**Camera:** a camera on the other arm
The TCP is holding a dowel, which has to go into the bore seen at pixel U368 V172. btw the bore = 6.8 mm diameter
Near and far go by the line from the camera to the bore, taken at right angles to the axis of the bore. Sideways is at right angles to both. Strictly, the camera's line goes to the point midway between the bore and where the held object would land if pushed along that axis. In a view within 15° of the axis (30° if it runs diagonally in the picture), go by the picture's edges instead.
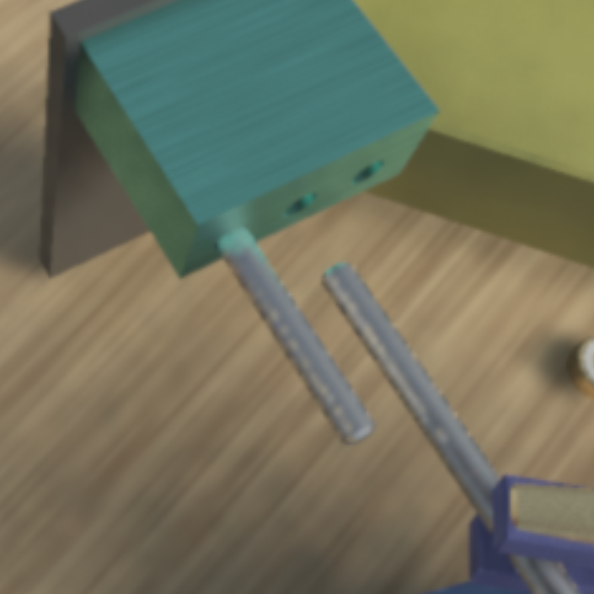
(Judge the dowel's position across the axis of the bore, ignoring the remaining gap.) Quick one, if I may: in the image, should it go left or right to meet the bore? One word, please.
right
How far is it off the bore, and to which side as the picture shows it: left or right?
14.6 mm to the left
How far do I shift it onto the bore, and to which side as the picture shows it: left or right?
14.6 mm to the right
